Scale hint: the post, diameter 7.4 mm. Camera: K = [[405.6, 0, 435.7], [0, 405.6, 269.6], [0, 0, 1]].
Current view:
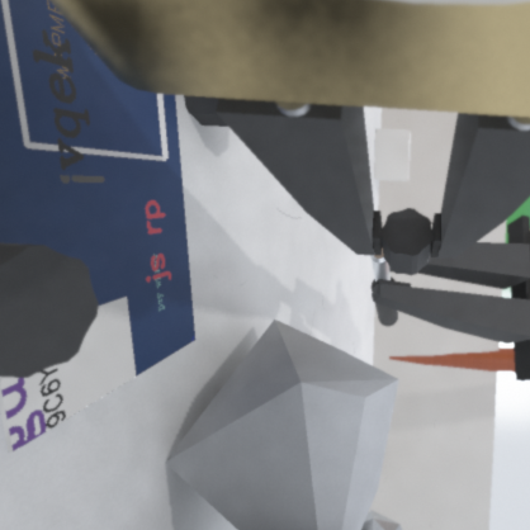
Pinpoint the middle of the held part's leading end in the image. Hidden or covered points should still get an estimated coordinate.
[406, 254]

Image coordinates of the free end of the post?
[379, 253]

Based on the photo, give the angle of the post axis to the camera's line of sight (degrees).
21°

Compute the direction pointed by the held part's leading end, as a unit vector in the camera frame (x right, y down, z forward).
[-0.08, 0.32, 0.94]

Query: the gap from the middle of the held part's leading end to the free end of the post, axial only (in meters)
0.007 m

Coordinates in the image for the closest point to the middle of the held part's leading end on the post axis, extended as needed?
[378, 246]

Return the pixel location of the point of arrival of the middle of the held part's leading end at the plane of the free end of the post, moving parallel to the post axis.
[406, 260]

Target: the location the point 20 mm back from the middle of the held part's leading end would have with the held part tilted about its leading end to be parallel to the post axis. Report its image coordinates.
[407, 233]

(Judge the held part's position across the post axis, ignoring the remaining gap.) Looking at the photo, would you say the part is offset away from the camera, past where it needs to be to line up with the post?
No

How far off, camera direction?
4 mm too close to the camera.

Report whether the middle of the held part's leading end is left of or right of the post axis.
right

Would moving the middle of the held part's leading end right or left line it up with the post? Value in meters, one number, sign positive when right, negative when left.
-0.011

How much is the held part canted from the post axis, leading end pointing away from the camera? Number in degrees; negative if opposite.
0
